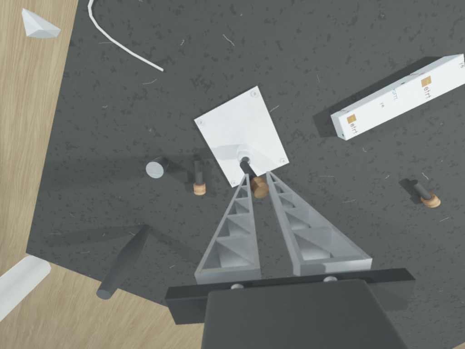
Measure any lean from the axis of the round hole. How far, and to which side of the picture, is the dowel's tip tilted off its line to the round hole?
18° to the left
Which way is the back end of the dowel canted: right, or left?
It's canted right.
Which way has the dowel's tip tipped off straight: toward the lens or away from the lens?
Toward the lens, by 15°.
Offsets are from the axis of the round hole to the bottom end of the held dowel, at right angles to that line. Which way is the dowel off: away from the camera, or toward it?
away
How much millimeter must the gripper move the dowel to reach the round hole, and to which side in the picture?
2 mm to the right
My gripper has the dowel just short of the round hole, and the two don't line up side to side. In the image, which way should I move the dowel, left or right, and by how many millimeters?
Right, 2 mm
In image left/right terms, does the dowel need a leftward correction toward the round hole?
No
